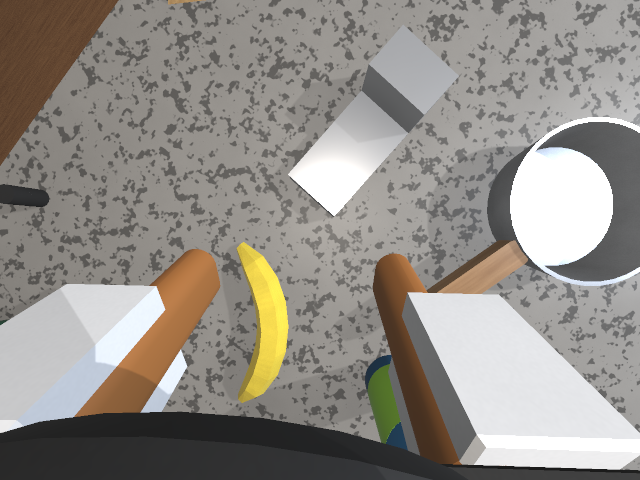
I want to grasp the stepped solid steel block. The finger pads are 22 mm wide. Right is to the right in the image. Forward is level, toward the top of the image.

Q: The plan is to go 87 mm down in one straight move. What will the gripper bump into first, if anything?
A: Nothing
